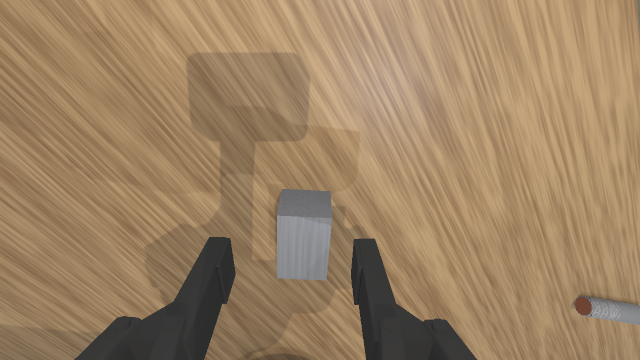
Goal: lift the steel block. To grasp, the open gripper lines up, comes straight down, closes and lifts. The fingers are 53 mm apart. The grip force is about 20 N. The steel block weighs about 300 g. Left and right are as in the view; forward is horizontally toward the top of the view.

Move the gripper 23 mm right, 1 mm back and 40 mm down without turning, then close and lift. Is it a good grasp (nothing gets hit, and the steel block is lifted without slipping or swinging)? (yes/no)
no

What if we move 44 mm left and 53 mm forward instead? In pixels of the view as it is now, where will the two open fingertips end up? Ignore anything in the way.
[93, 145] and [239, 147]

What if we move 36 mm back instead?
[242, 311] and [348, 312]

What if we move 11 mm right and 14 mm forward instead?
[255, 231] and [379, 232]
